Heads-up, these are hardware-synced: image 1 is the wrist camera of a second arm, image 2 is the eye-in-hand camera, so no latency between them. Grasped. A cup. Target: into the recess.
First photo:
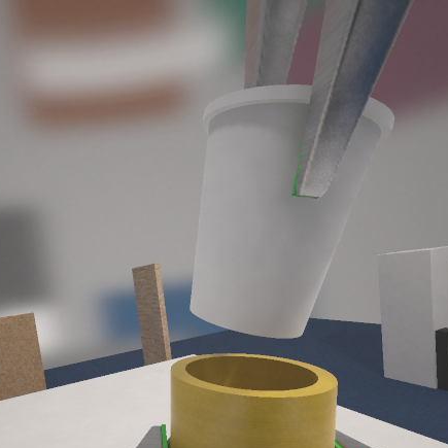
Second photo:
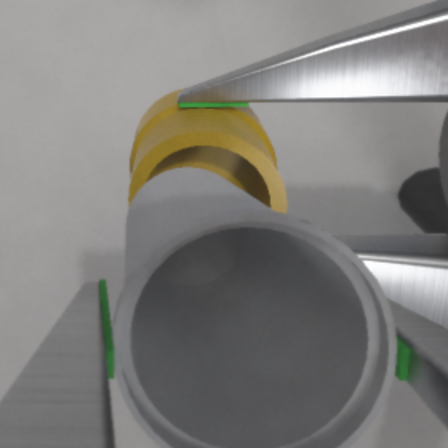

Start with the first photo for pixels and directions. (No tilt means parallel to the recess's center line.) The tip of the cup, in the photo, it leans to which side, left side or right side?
left
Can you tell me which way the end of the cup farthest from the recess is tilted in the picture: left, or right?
Right
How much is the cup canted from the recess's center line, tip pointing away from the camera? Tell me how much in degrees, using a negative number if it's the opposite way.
7
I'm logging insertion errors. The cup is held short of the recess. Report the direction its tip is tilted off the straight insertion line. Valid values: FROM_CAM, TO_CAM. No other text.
FROM_CAM
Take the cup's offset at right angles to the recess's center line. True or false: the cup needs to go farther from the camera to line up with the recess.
False
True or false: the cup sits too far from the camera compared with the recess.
True
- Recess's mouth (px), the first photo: (248, 370)
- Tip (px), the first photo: (244, 318)
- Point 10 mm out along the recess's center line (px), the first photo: (249, 327)
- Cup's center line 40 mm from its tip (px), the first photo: (286, 140)
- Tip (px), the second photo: (187, 227)
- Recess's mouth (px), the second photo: (205, 203)
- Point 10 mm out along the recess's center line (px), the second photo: (207, 225)
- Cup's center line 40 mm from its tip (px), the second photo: (245, 336)
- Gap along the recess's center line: 11.7 mm
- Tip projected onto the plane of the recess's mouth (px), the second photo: (186, 202)
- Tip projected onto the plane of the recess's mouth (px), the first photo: (242, 365)
